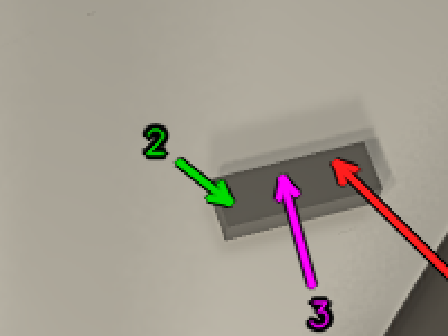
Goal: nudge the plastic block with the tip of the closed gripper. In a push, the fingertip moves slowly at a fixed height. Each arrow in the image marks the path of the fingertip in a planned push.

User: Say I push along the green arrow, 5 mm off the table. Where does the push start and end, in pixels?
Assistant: From (179, 162) to (229, 202)

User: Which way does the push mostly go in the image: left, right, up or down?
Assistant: right

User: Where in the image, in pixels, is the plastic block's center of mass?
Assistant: (294, 191)

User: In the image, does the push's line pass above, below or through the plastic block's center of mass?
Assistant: Below it

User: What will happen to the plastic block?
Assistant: It slides, and turns counterclockwise by about 20° (seen from above).
